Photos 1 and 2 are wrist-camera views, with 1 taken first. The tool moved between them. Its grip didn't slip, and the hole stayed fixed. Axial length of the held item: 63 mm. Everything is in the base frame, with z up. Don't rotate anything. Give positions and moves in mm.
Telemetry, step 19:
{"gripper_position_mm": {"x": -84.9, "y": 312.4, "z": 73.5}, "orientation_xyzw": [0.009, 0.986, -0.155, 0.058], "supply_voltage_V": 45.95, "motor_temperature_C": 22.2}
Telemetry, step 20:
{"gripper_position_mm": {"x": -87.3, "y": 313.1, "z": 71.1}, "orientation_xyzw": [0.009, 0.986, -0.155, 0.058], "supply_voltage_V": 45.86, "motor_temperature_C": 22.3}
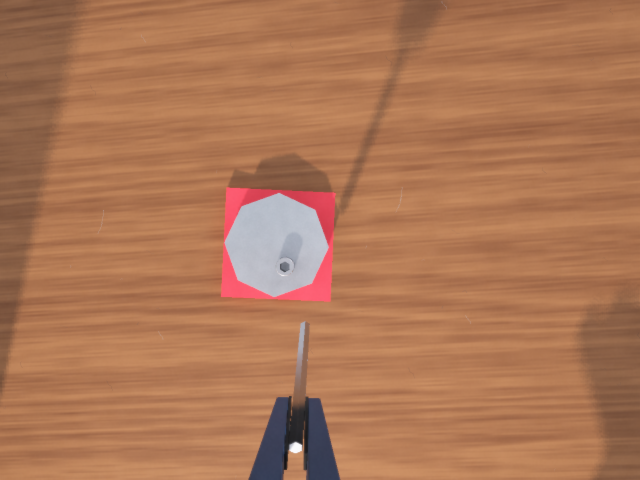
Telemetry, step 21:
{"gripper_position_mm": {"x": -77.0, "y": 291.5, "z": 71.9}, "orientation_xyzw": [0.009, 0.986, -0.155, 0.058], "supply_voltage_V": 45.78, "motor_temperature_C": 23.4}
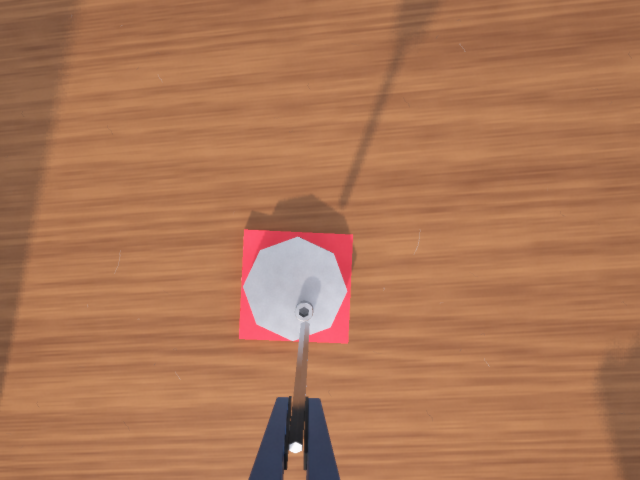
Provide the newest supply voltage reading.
45.78 V

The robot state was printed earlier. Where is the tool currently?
{"x": -77.0, "y": 291.5, "z": 71.9}

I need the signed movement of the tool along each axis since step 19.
{"x": 7.9, "y": -20.9, "z": -1.6}
